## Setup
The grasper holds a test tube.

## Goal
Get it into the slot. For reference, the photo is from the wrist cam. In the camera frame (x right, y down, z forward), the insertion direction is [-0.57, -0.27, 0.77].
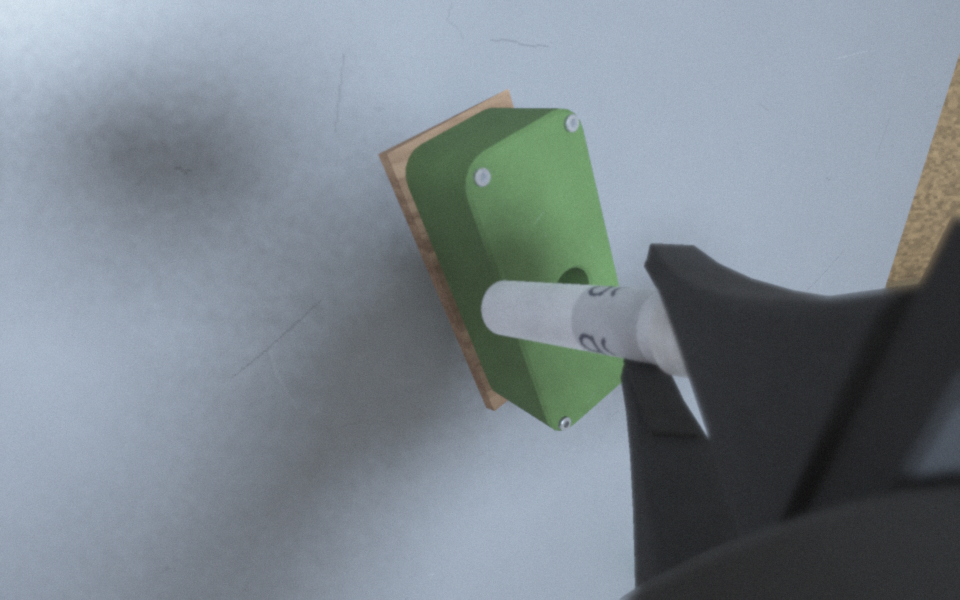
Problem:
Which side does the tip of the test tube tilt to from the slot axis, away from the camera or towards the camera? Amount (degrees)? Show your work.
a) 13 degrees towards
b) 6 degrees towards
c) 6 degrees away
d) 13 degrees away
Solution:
If it were straight, the test tube would be seen about 42° from end-on
It's seen about 36° from end-on
Its back end leans 42 - 36 = 6° towards the camera, so its tip points away from the camera
Final answer: c

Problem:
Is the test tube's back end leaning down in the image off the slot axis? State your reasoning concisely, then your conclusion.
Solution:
Tip at (502, 307)
50 mm back along its center line: (642, 324)
If it were straight, that would be at (645, 371)
The difference has a component of 42.8 px up in the image
At about 4.77 px/mm, that's 42.8 / 4.77 = 9.0 mm
Its back end leans asin(9.0 / 50) = 10° that way, so its tip points down in the image
Final answer: No

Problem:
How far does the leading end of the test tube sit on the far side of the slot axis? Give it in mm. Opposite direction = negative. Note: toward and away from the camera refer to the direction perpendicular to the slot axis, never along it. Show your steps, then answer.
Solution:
Tip at (502, 307), slot at (573, 291)
Gap along the axis ≈ 9.2 mm
Pushed straight in, it lands at (482, 298)
Its miss has a component of 81.7 px towards the camera
Scale that way ≈ 2.33 px/mm
Offset = 81.7 / 2.33 = 35.1 mm
Final answer: -35.1

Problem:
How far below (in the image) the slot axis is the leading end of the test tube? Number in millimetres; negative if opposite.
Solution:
12.3

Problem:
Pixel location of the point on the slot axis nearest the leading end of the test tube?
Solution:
(594, 299)

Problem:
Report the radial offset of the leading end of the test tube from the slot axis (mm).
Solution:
37.1 mm
